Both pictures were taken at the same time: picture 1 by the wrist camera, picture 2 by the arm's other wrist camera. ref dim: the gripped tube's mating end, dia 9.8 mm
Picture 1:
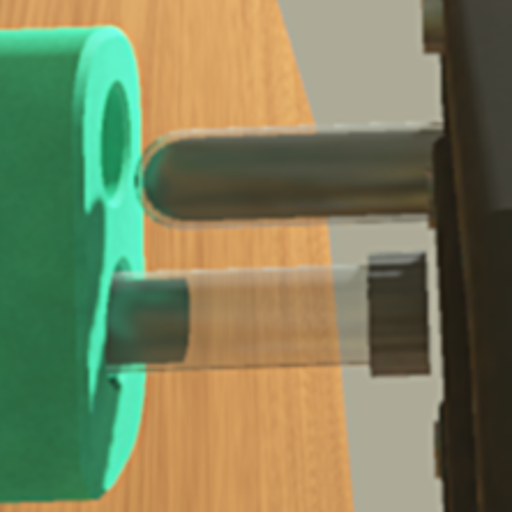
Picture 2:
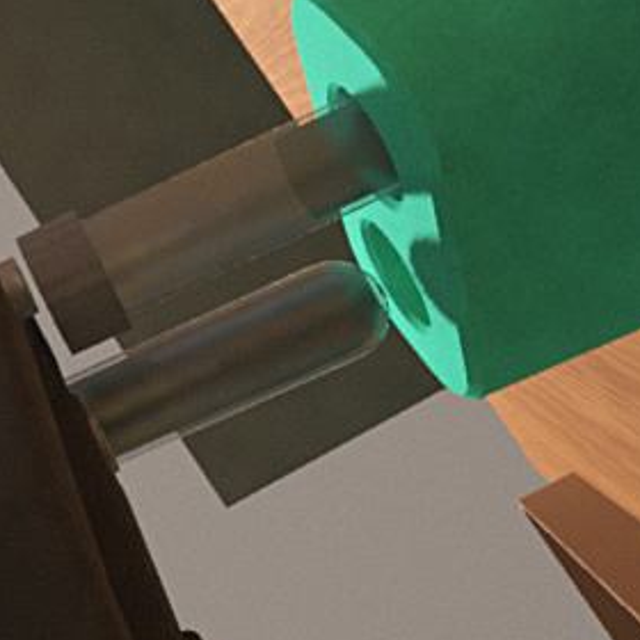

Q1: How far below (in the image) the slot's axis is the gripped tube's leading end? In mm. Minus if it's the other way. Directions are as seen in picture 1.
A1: 3.9
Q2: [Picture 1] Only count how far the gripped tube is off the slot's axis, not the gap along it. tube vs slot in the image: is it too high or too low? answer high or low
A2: low
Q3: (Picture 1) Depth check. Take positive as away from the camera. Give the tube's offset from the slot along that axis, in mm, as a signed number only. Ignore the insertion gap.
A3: -2.9
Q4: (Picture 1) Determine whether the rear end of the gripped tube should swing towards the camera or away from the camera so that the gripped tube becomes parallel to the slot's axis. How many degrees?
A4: 0 deg
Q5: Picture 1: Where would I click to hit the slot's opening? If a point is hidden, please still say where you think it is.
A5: [116, 143]
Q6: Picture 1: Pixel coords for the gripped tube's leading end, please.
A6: [136, 180]
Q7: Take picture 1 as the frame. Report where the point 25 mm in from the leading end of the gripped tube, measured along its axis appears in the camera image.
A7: [383, 172]
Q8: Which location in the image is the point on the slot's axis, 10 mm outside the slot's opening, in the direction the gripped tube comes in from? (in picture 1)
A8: [212, 140]
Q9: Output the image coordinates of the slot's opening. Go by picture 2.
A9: [394, 276]
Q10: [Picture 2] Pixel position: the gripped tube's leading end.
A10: [381, 290]
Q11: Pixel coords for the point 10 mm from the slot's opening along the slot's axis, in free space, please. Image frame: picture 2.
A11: [300, 318]
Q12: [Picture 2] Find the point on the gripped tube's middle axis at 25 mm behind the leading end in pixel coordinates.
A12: [143, 397]
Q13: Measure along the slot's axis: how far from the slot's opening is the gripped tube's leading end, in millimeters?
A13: 2.8 mm
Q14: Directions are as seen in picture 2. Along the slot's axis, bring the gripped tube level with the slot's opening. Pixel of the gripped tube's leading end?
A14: [408, 278]
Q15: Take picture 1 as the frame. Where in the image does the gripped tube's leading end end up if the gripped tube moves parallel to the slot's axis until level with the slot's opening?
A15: [108, 181]
